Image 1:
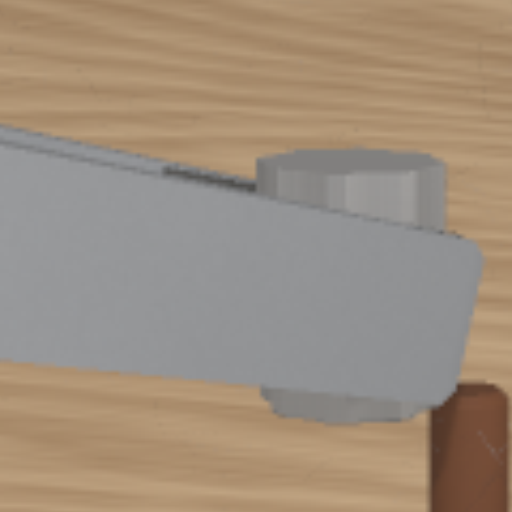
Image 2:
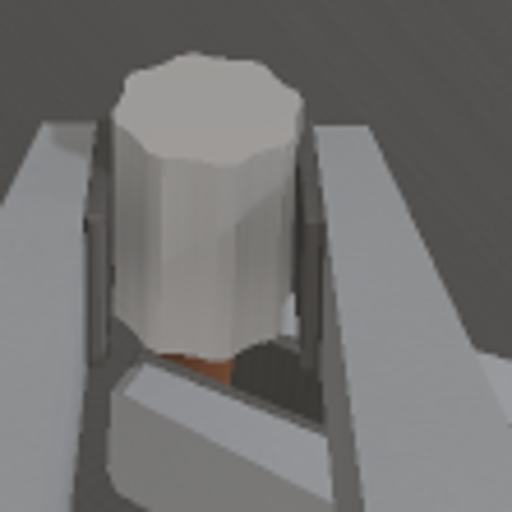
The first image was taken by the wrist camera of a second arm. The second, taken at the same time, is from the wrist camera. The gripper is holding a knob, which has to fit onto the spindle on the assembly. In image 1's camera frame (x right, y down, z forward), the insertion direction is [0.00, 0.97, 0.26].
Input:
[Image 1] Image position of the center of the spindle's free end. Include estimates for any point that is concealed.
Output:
(469,388)
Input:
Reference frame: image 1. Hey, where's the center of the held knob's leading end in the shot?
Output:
(352,401)
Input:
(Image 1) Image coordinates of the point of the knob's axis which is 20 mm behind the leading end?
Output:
(351,170)
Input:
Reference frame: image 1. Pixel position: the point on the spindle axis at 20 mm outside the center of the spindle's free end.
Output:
(469,165)
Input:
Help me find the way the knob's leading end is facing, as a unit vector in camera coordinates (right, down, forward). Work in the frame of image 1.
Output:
[-0.01, 0.96, 0.27]
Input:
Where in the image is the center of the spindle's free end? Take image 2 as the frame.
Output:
(195,220)
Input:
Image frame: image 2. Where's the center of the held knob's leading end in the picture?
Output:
(201,301)
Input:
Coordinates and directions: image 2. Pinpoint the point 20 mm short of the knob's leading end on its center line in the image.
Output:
(207,116)
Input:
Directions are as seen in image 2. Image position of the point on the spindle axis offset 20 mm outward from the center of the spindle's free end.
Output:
(195,40)
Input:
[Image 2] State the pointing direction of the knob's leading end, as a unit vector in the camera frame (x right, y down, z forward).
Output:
[-0.02, 0.84, 0.54]
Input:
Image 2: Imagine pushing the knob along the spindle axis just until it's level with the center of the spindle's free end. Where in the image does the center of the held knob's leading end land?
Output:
(201,304)
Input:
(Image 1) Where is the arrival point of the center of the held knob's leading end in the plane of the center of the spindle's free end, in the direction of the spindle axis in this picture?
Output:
(352,404)
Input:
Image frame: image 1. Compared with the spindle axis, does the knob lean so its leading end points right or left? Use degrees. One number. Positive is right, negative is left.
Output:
-1
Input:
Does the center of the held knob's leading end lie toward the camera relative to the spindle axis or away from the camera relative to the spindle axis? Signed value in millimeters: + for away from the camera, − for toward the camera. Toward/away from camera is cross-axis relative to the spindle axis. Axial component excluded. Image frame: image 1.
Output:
-5
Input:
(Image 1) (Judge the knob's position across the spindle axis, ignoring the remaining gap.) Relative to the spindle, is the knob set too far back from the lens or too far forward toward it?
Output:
Too far forward toward the lens, 5 mm.
